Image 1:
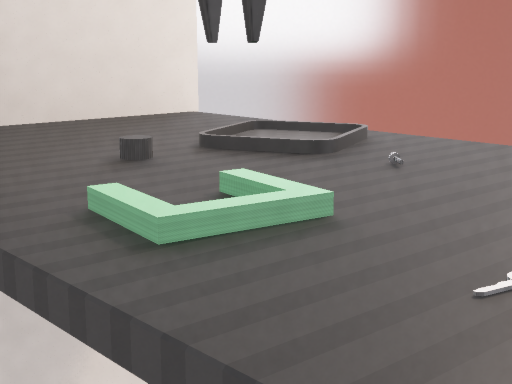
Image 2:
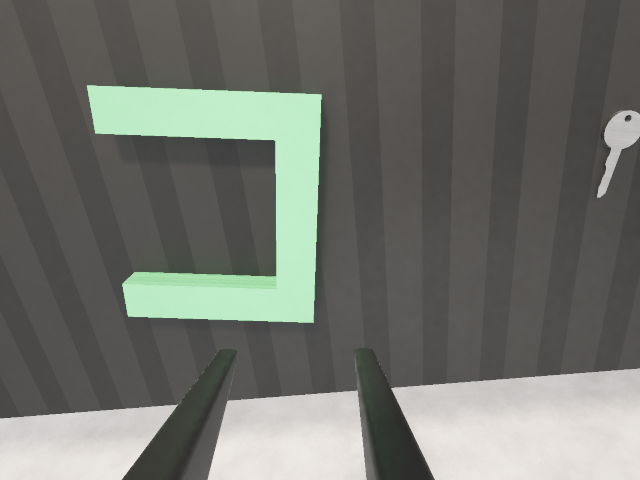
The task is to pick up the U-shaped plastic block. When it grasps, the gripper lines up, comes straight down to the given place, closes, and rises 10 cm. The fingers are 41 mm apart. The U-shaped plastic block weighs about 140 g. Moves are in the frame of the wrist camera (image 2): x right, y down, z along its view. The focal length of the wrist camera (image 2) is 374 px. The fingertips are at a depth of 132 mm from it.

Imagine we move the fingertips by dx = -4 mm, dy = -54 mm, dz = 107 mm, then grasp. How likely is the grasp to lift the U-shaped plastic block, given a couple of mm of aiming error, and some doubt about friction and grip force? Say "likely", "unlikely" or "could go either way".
likely

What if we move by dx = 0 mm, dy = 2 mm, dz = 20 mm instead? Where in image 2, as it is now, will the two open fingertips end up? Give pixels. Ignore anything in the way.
(248, 344) and (349, 344)

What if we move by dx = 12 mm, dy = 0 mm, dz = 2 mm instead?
(273, 352) and (387, 351)

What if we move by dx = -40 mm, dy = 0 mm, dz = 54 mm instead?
(181, 321) and (263, 320)
